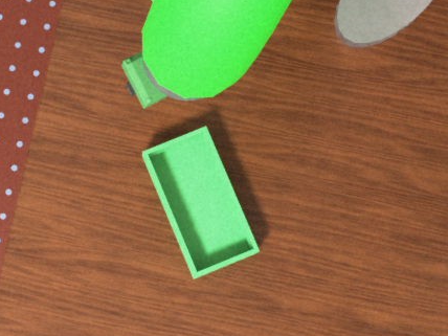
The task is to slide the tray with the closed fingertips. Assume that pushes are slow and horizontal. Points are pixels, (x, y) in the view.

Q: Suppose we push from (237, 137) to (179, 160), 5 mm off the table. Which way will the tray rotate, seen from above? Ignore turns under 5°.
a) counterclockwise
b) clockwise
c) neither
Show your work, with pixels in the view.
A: In the view, it goes mostly left.
The center of mass is at (199, 203).
The push's line passes above the center of mass.
Pushing left, above the center of mass, turns it counterclockwise.
Answer: a
